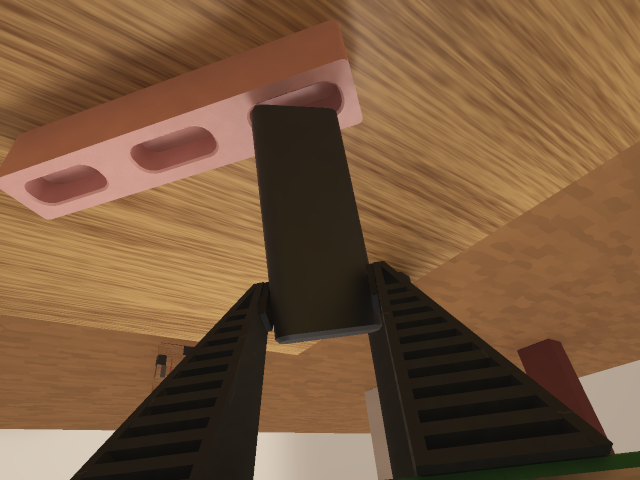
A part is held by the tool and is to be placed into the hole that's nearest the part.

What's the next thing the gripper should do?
Tilt the part's tail end 3° to the left and 14° nearer to the camera, pivoting on its tip. Twist it 30° anticlockwise, as seen from its tail end. Shift the part 2.2 mm further from the camera. Then guide it straight in.
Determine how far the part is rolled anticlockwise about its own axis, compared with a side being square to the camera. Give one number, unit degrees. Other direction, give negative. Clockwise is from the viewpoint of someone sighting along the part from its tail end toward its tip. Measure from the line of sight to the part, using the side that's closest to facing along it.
-17
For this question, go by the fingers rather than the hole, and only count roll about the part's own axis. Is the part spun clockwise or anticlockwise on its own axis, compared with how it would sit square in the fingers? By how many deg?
24° clockwise
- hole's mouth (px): (295,110)
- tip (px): (294,114)
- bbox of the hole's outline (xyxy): [249, 83, 341, 135]
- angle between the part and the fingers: 38°
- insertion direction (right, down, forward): [-0.10, -0.81, 0.58]
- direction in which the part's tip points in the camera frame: [-0.15, -0.92, 0.36]
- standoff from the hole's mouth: 5.6 mm
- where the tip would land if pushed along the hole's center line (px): (293,106)
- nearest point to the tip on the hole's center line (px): (296,118)
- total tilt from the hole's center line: 15°
